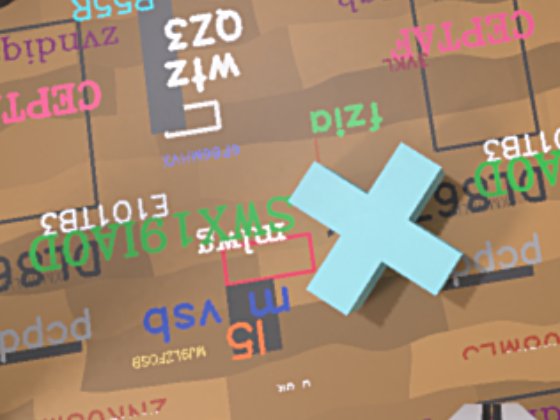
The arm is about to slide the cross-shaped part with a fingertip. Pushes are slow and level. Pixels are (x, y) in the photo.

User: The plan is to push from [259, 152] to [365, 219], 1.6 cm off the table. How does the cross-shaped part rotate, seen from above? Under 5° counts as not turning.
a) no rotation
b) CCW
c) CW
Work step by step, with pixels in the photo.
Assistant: In the photo, it goes mostly right.
The center of mass is at [379, 228].
The push's line passes through the center of mass.
Pushing right, through the center of mass, slides it with almost no turn.
Answer: a
